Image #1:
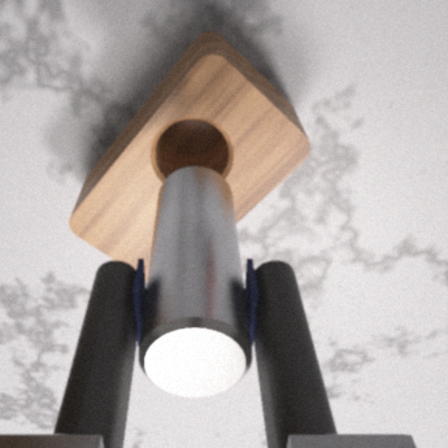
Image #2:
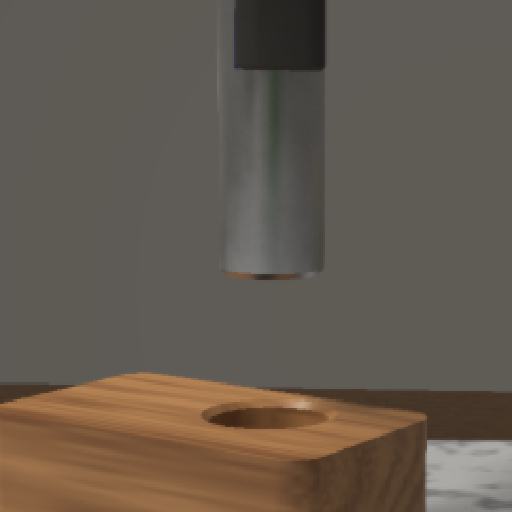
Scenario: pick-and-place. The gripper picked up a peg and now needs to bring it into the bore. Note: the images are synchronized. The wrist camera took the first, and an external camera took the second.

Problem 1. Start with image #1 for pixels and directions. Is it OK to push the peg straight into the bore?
Yes. It's lined up and straight, so slide it straight in.
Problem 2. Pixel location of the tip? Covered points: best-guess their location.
(195, 198)
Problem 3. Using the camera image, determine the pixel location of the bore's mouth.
(192, 157)
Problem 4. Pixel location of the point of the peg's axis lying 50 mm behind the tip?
(195, 276)
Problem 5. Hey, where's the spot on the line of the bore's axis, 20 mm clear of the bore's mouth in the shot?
(191, 176)
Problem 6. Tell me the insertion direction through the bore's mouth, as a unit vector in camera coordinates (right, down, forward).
[0.00, -0.62, 0.79]
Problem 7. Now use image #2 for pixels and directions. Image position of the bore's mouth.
(269, 413)
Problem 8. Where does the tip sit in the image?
(272, 274)
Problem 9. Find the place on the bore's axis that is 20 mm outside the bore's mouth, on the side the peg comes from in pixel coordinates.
(269, 345)
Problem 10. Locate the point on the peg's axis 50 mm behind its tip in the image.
(272, 95)
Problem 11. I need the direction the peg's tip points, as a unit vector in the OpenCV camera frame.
[-0.02, 0.99, 0.14]
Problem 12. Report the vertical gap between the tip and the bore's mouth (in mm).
40.7 mm
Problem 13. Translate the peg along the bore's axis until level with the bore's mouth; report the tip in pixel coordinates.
(272, 414)
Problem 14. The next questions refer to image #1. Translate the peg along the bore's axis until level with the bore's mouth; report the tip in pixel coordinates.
(195, 155)
